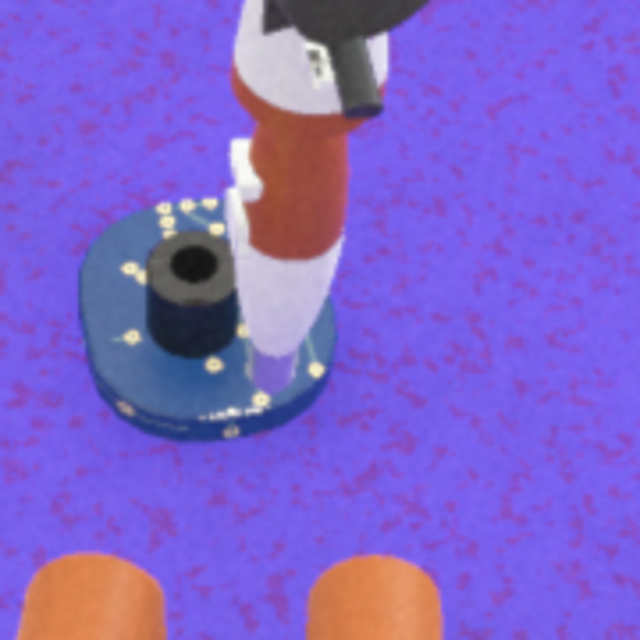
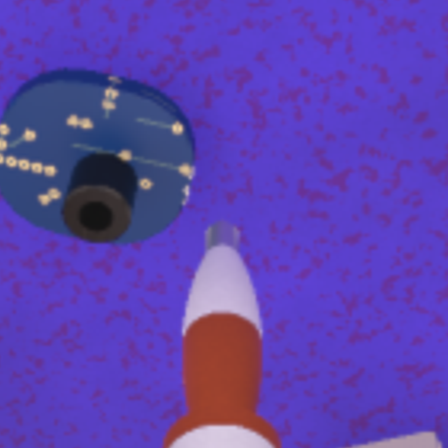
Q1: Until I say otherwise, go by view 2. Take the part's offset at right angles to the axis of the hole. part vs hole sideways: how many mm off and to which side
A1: 16.8 mm, right
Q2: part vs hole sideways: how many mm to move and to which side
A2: 16.8 mm, left
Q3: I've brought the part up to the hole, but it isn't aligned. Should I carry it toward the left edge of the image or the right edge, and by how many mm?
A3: The left edge, 16.8 mm
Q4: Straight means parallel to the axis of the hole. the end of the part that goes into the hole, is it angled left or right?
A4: left
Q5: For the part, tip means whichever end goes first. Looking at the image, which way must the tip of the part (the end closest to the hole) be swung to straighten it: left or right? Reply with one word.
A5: right
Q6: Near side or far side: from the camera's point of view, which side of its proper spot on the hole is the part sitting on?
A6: Near side
